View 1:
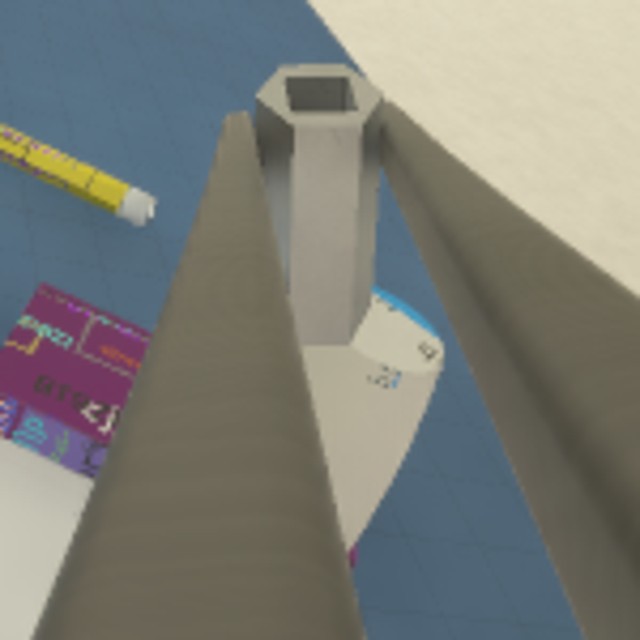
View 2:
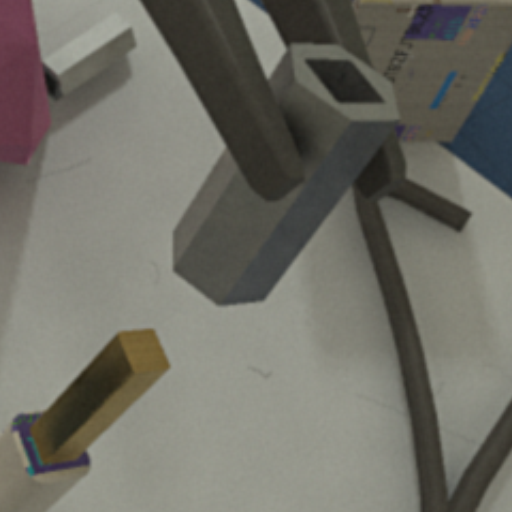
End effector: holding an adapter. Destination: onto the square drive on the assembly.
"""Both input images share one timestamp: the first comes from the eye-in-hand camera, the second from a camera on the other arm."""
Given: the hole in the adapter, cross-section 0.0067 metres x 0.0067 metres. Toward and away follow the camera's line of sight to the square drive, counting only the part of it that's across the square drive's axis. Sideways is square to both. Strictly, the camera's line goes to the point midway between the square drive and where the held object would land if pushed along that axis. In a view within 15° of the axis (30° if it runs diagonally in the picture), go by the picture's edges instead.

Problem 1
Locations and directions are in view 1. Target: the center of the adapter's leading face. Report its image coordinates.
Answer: [311, 310]
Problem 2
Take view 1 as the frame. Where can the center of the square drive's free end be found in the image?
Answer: [279, 494]
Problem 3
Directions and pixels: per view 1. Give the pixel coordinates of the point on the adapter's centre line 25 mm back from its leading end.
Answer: [319, 120]
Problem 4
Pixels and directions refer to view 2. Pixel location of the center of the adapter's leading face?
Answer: [216, 267]
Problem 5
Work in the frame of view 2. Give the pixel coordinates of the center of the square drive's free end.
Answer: [144, 350]
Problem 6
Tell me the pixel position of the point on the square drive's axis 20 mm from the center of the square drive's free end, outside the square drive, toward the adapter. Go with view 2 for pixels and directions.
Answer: [225, 266]
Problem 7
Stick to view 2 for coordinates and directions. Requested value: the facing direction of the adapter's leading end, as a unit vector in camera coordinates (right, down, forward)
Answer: [-0.33, 0.66, 0.67]
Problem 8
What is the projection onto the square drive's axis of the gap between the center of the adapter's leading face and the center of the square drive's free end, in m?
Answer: 0.023 m
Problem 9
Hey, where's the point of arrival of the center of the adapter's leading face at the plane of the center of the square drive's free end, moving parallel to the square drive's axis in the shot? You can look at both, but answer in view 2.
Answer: [121, 365]
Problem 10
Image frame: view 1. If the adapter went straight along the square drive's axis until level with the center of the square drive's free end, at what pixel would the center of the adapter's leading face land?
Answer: [316, 480]
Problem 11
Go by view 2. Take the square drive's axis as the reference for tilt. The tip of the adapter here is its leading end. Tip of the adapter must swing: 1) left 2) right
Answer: 1
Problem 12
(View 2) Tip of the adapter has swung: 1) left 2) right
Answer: 2
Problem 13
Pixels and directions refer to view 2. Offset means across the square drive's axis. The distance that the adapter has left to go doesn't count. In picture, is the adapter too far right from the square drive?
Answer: No
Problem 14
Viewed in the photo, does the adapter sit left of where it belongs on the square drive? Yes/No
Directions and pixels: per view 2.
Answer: Yes
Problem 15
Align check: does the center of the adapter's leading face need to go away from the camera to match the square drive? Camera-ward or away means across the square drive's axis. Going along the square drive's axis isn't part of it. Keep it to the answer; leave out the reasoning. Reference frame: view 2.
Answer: yes
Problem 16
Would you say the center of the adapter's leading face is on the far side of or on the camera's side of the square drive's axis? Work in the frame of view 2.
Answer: camera's side
